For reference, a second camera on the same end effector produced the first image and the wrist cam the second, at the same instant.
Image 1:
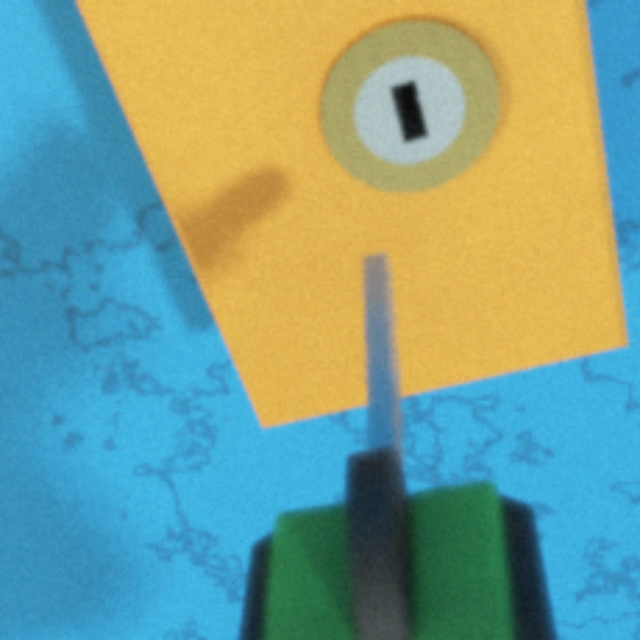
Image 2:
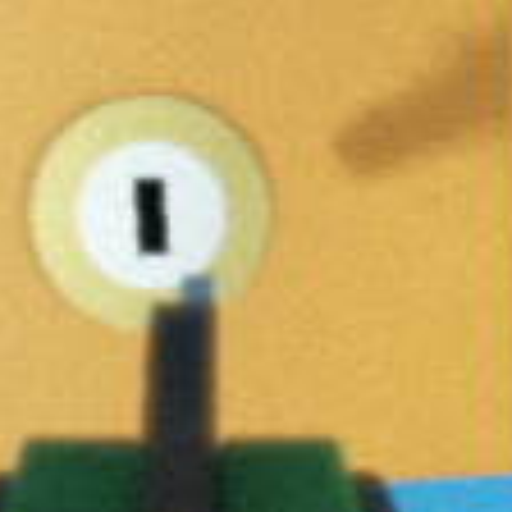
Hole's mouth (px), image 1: (409, 112)
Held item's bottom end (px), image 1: (378, 263)
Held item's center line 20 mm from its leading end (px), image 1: (385, 393)
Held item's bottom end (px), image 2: (198, 284)
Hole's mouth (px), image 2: (151, 216)
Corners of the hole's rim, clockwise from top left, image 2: (131, 176), (165, 174), (170, 255), (137, 257)
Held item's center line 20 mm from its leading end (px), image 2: (192, 371)
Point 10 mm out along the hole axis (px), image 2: (149, 243)
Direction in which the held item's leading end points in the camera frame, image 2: [0.03, -0.40, 0.92]
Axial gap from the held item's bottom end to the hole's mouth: 26.0 mm
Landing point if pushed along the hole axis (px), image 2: (195, 207)
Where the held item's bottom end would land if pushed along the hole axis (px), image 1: (377, 125)

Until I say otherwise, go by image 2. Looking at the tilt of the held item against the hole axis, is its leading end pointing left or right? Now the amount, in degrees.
2 deg right

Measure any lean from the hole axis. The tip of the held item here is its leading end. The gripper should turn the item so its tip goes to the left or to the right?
So the tip goes to the left.

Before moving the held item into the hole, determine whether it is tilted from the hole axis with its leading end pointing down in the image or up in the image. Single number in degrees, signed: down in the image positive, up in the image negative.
-1

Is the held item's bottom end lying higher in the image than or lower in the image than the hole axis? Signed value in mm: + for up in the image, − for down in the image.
0.7

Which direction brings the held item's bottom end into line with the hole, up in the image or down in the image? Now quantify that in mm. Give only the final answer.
0.7 mm down

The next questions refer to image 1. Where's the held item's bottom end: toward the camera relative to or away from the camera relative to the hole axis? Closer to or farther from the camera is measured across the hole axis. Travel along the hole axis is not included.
Away

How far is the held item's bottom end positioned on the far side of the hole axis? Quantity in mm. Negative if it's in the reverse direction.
1.3
